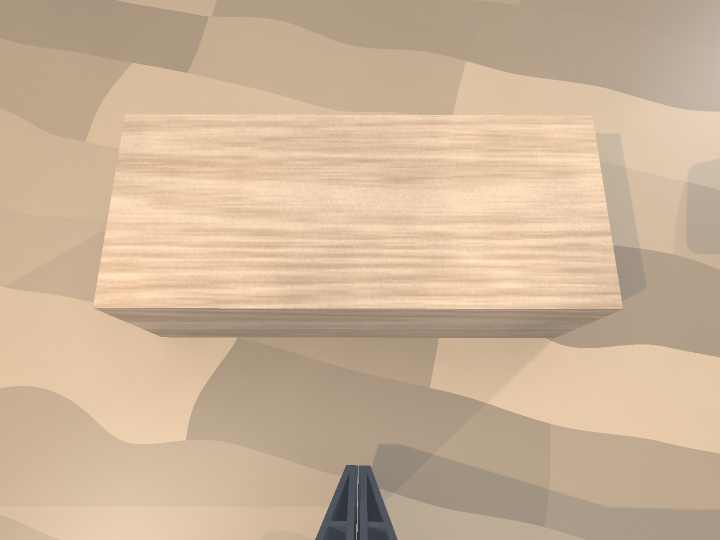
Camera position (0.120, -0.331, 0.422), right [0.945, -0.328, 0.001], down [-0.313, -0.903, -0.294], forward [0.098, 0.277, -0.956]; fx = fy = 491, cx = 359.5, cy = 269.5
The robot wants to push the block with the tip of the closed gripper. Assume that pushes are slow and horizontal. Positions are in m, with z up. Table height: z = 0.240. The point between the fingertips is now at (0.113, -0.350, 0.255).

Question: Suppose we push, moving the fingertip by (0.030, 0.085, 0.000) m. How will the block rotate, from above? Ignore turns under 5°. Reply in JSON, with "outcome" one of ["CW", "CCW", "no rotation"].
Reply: {"outcome": "no rotation"}

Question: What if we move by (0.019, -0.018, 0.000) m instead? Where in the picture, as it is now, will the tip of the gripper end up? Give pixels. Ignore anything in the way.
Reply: (435, 523)
